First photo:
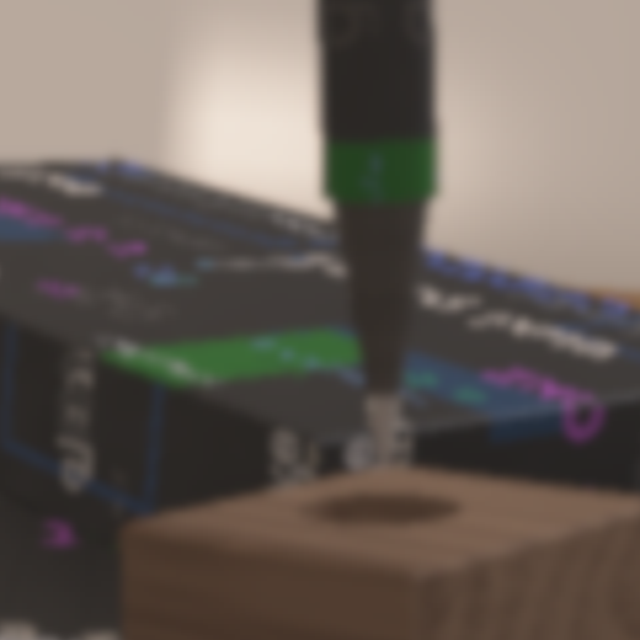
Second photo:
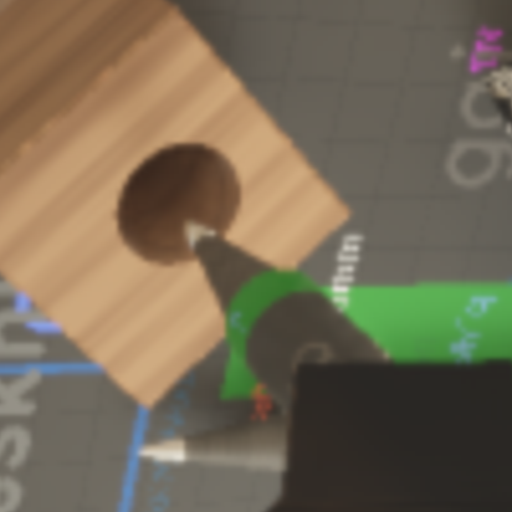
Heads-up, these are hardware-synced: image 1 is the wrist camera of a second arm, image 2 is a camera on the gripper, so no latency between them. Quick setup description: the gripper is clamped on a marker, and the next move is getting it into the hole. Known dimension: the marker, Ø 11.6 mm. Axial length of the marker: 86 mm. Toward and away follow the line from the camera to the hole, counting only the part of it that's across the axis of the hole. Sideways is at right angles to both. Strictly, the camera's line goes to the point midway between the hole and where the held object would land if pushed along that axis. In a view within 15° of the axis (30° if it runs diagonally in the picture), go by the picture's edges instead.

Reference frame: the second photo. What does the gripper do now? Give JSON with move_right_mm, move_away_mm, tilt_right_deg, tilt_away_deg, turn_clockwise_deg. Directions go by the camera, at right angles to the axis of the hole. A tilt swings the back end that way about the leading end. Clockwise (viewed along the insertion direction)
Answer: {"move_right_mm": 1.0, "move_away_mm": 0.2, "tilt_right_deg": 0, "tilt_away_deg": 0, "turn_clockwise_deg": 0}
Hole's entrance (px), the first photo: (379, 508)
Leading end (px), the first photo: (384, 459)
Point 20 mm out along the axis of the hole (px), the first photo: (376, 305)
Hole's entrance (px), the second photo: (179, 204)
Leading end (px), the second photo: (188, 224)
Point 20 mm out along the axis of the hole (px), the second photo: (244, 271)
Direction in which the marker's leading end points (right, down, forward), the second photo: [-0.47, -0.31, 0.82]
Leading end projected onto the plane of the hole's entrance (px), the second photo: (172, 208)
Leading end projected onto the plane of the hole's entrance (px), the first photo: (385, 510)

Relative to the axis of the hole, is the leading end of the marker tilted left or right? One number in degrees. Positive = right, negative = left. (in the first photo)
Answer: 0.0
